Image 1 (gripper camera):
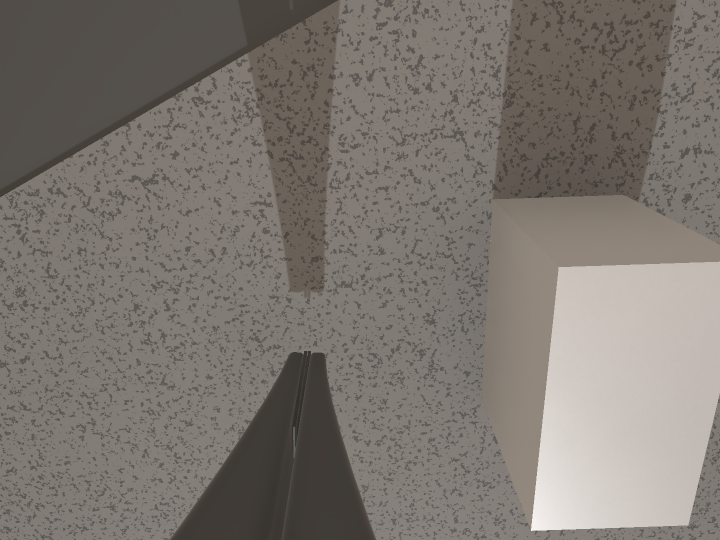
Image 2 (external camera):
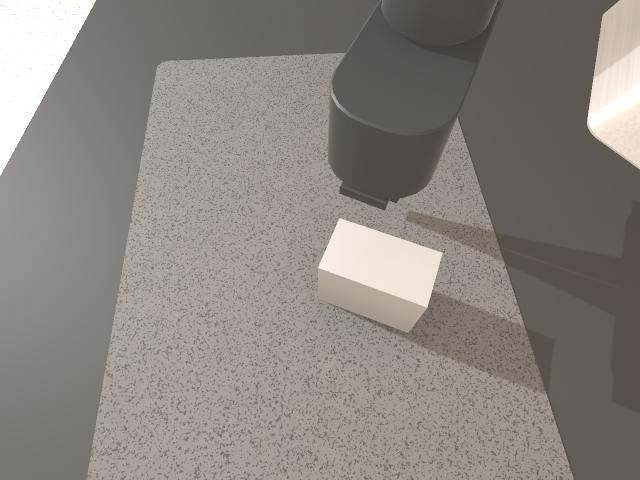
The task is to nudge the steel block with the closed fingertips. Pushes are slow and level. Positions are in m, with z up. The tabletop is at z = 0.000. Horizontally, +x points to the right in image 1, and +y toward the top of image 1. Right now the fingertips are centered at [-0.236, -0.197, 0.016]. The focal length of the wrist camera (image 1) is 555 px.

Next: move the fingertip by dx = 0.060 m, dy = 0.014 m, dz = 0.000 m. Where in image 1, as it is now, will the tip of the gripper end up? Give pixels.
[549, 332]

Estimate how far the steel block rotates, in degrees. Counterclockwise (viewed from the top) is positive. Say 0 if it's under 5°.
0
